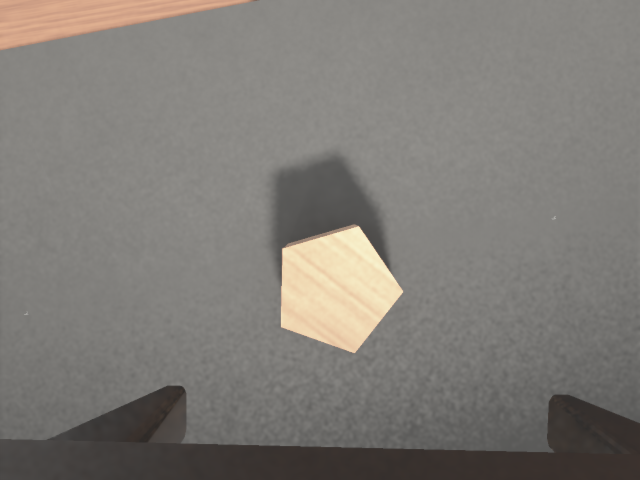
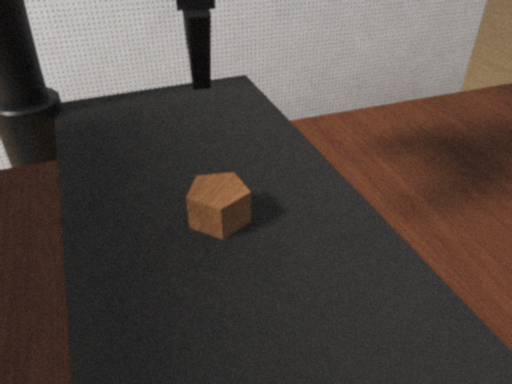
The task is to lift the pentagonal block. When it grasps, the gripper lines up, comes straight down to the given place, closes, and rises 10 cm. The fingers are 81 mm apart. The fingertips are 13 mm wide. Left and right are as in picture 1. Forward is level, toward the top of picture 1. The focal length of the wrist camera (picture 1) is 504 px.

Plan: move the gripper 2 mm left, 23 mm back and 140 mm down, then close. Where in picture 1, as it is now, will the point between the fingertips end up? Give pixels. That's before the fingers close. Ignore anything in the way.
(339, 347)

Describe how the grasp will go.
A finger catches its edge, and pushes it aside.
